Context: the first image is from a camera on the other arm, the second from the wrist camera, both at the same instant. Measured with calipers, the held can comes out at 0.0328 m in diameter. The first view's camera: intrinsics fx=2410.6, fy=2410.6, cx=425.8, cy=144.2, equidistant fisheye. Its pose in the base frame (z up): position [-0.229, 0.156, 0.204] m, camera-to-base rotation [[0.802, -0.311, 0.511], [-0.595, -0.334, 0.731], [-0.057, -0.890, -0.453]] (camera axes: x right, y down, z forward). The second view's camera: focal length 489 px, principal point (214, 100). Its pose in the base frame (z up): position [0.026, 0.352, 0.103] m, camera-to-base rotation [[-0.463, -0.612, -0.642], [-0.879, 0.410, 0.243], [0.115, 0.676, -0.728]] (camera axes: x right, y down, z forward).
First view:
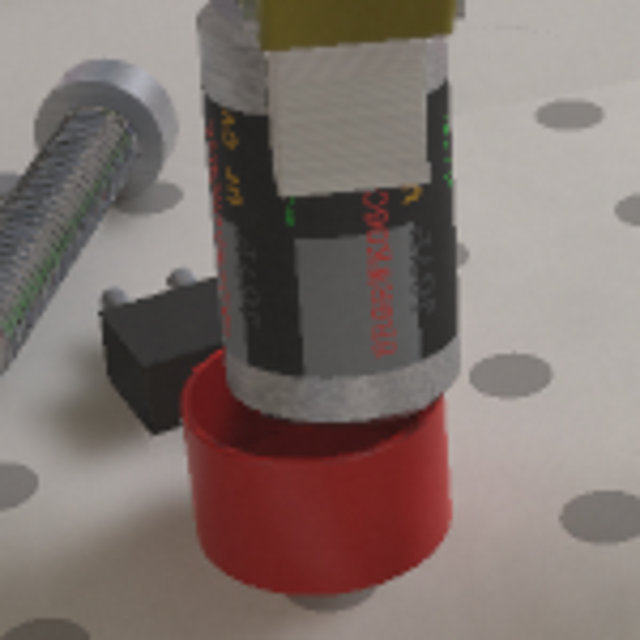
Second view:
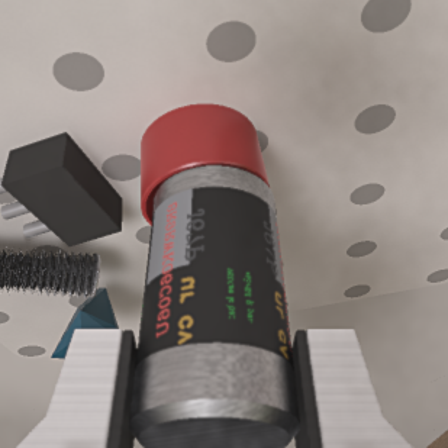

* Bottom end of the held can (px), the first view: (344, 381)
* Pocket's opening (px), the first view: (311, 389)
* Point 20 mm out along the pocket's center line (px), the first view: (299, 266)
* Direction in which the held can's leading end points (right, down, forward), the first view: [0.05, 0.94, 0.34]
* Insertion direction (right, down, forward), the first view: [0.06, 0.89, 0.45]
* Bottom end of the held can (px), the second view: (214, 199)
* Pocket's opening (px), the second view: (206, 204)
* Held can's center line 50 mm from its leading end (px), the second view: (214, 405)
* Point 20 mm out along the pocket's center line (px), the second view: (214, 270)
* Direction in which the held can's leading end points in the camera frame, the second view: [0.00, -0.66, 0.75]
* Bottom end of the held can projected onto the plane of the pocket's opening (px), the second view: (213, 194)
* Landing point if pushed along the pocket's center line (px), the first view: (345, 392)
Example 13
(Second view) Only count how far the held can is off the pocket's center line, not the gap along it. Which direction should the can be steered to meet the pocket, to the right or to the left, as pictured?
It should be steered to the left.
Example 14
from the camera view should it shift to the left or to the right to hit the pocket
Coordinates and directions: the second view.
to the left
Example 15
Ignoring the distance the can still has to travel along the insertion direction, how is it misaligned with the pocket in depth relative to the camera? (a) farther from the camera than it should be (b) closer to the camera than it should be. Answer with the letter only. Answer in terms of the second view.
b
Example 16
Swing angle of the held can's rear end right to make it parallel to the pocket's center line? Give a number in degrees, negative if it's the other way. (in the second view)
+6.4
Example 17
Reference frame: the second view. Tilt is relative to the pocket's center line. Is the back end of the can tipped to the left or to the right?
left
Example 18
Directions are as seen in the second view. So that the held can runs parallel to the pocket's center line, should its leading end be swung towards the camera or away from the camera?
Towards
